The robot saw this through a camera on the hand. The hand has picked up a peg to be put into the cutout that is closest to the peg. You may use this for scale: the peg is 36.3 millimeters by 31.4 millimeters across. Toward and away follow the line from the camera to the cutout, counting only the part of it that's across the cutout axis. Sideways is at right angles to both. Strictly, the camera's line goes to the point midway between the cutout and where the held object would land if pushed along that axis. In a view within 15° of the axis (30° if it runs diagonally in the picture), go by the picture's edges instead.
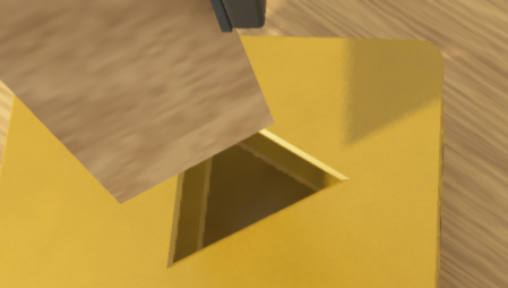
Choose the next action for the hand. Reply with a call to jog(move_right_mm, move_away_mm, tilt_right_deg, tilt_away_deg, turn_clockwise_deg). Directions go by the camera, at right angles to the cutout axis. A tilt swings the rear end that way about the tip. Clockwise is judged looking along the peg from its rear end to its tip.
jog(5.1, -4.2, 0, 0, 2)
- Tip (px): [178, 125]
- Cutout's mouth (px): [235, 175]
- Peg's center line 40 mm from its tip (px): [112, 23]
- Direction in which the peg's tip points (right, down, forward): [0.00, 0.28, 0.96]

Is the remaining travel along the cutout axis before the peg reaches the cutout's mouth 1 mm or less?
No
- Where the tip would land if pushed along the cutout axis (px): [208, 172]
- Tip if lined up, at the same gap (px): [208, 129]
